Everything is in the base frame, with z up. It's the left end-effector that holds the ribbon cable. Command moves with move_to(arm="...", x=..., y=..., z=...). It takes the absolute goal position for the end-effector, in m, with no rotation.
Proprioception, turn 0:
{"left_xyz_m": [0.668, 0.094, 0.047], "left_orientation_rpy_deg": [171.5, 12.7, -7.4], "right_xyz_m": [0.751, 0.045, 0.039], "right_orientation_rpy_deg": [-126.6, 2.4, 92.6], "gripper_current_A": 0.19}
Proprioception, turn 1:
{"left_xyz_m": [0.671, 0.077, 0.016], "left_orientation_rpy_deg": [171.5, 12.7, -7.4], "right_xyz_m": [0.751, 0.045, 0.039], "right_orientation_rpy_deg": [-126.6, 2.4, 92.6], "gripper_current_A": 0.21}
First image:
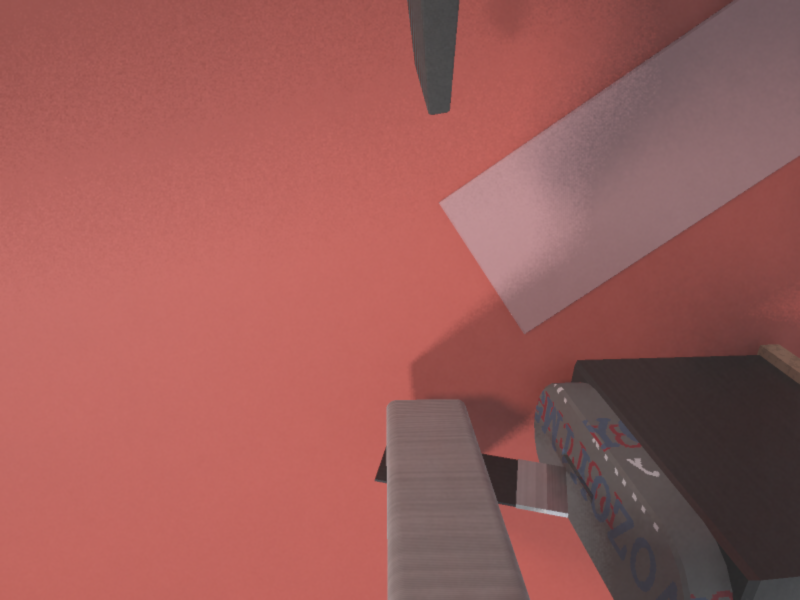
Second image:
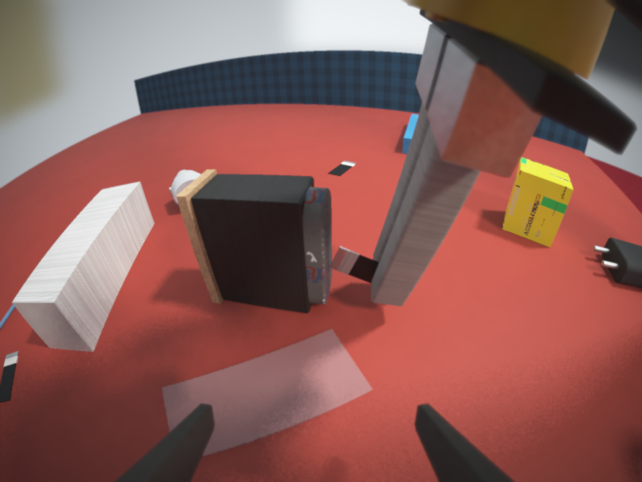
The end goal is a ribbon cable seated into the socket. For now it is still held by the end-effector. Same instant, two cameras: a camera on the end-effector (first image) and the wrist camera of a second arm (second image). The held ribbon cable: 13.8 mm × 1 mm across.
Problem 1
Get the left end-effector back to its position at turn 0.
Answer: move_to(arm="left", x=0.668, y=0.094, z=0.047)
